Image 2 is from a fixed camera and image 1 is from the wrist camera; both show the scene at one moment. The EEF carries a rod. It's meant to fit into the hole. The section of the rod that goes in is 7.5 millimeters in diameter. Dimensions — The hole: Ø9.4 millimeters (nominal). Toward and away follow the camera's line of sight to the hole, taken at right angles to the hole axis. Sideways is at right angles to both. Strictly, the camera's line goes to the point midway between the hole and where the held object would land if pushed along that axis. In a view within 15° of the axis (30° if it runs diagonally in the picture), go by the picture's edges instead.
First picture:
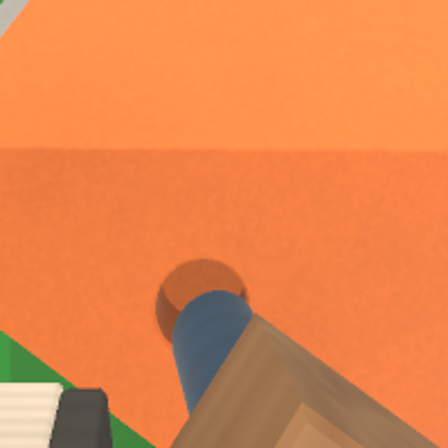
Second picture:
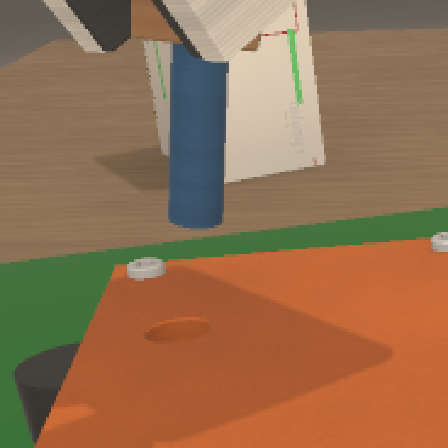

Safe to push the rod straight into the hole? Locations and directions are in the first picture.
No. Tilt the rod's rear end 9° to the left and 6° away from the viewer, pivoting on its tip. Move the rod 1.4 mm to the left and 4.8 mm away from the viewer. Then guide it straight in.
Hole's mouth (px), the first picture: x=201, y=308
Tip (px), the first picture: x=215, y=337
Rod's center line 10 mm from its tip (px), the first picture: x=233, y=385
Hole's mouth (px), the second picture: x=178, y=329
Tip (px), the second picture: x=195, y=219
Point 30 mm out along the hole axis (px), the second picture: x=143, y=133
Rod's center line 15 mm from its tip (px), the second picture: x=198, y=120
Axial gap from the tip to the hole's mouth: 16.4 mm
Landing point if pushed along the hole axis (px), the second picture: x=212, y=322
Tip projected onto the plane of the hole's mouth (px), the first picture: x=217, y=259
